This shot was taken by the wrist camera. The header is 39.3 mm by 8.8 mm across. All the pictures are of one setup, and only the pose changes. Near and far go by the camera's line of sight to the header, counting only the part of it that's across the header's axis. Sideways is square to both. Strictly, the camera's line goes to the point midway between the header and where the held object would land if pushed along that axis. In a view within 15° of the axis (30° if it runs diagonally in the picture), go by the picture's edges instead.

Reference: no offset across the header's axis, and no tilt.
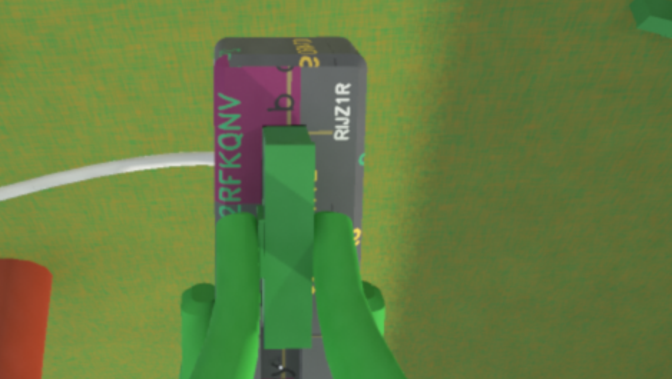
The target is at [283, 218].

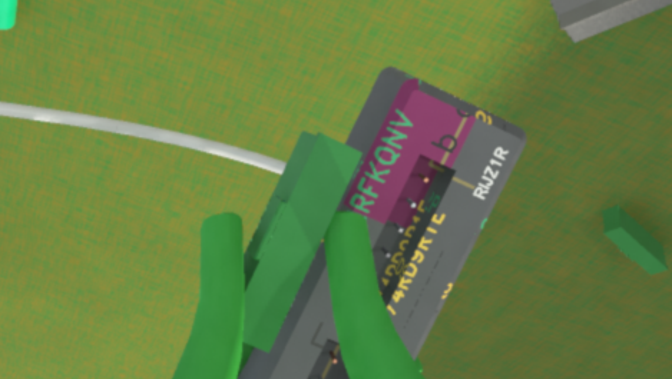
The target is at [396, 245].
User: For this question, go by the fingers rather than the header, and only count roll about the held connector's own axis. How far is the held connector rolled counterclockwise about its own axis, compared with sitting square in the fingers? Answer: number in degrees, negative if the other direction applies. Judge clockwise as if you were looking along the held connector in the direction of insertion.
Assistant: -26
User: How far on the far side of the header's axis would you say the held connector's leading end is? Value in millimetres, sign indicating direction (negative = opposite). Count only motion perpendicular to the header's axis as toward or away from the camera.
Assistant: -18.1
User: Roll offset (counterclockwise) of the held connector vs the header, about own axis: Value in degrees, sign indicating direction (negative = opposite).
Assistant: -1
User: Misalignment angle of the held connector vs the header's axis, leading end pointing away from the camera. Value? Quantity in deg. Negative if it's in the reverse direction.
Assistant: +4

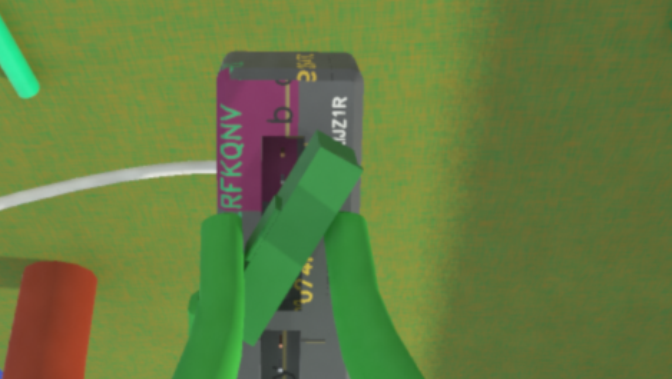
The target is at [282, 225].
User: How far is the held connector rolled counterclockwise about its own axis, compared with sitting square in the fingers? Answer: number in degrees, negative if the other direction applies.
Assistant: -29
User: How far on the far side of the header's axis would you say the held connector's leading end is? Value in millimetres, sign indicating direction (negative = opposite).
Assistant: -4.1
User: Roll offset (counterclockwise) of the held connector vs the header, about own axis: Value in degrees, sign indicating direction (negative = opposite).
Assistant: -29
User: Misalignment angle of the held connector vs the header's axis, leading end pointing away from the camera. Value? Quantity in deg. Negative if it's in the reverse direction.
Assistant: 0

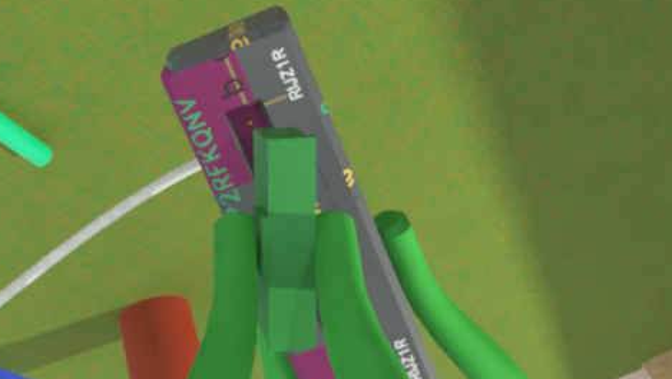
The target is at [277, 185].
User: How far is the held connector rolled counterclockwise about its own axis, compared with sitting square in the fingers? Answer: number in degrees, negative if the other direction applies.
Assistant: 0
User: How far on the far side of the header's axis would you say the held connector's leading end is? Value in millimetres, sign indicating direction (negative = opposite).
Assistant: +2.3
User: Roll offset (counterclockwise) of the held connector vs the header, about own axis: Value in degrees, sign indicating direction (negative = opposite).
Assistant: -23
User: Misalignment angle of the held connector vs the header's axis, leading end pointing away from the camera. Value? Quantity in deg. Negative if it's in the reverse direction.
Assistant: +5

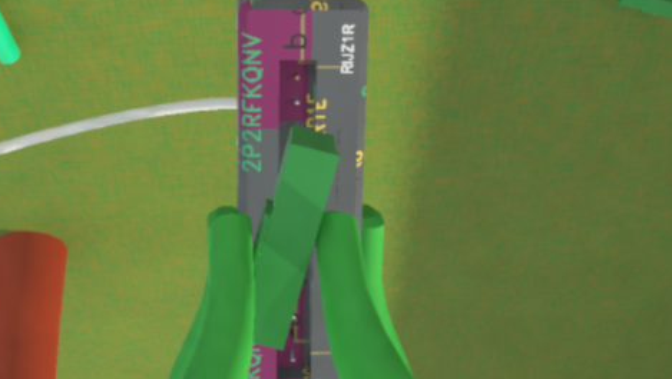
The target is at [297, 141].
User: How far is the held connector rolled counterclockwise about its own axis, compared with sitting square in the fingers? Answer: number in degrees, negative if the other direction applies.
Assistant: -14
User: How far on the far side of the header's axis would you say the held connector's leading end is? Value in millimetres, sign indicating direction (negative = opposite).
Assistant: +5.1
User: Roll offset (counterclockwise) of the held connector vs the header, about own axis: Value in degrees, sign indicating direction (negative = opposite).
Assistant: -14

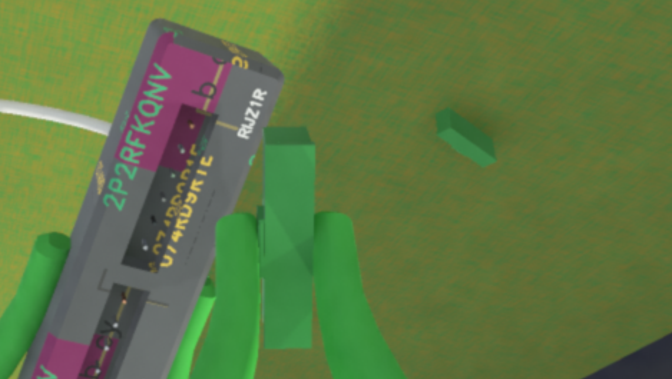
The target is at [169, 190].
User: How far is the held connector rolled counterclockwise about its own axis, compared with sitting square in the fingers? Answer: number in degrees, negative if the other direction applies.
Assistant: 0
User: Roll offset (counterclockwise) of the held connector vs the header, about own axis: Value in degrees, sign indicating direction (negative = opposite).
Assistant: +22
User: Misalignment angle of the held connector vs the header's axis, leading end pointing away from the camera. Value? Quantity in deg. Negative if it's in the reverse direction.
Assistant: +5

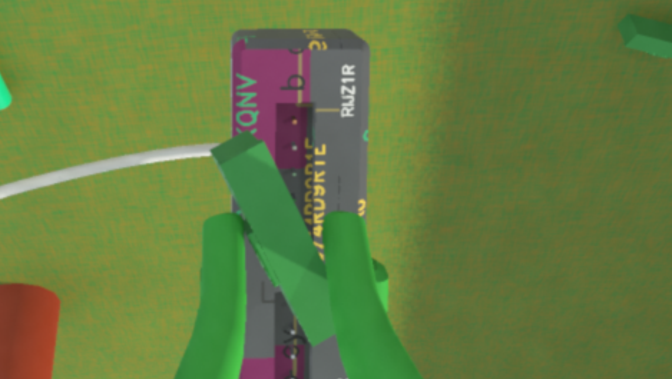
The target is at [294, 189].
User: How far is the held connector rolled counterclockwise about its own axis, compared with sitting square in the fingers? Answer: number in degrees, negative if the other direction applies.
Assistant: +26
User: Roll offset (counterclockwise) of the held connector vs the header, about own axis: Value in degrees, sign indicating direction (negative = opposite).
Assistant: +26

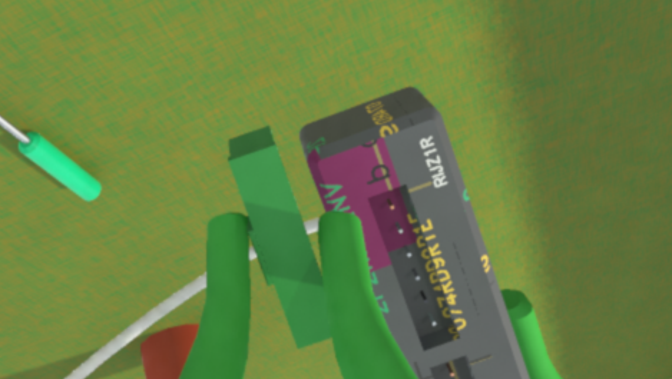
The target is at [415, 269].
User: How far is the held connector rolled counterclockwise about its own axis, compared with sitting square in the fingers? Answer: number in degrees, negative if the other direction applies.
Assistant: +19
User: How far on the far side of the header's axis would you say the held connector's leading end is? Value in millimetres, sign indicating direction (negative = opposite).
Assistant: -25.8
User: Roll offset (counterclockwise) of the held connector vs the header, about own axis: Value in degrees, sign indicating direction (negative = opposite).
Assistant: -2
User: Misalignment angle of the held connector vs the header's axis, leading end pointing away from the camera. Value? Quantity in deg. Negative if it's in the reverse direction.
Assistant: -1
